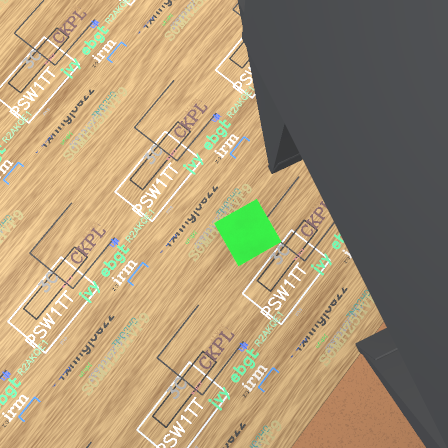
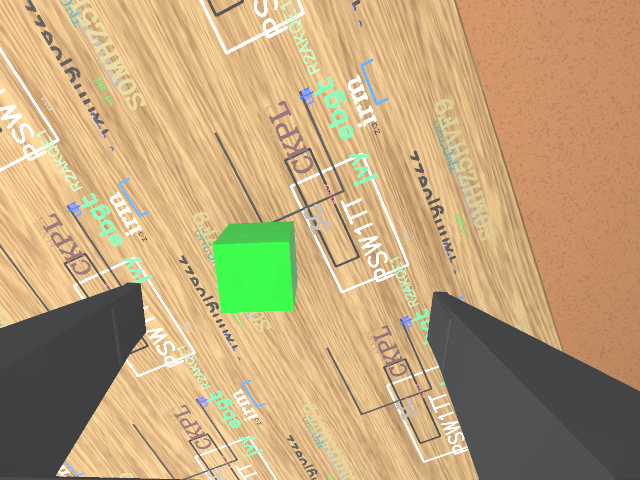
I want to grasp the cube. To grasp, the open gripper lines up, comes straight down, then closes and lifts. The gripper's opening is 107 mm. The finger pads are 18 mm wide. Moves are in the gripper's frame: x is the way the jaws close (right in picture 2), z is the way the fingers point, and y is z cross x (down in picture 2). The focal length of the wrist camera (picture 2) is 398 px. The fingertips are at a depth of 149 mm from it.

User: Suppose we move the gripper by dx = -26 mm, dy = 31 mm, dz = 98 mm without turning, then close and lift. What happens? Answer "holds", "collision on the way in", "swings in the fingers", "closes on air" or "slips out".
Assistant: holds

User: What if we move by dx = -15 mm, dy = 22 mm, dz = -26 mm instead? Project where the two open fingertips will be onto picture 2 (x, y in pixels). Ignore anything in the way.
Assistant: (72, 404) and (398, 413)

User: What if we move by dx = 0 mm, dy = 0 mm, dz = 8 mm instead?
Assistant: (152, 298) and (424, 306)

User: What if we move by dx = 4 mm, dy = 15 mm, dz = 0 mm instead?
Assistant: (159, 342) and (436, 350)
